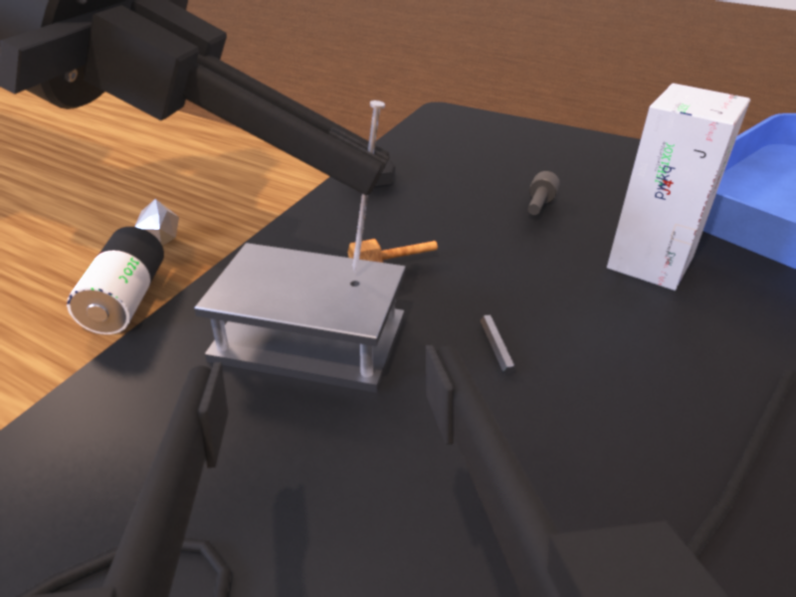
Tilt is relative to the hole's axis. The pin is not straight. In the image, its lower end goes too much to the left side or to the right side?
left
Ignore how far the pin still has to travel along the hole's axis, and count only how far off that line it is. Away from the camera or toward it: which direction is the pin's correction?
Toward the camera.
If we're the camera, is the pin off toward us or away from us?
away from us
